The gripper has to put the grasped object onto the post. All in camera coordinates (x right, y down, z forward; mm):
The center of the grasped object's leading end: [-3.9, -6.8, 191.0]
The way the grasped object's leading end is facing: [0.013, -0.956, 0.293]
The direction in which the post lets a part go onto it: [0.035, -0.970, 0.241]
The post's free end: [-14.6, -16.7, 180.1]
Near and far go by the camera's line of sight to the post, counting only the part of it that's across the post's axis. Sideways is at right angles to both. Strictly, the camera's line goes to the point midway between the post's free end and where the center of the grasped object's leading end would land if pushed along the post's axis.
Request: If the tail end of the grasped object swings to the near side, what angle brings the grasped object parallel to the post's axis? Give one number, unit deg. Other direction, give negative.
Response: -3
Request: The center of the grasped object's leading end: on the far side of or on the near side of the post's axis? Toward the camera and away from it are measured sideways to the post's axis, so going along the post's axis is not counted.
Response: far side
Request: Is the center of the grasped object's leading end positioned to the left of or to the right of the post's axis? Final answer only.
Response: right
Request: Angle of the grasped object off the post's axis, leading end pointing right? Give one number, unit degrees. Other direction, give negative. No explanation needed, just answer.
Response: -1
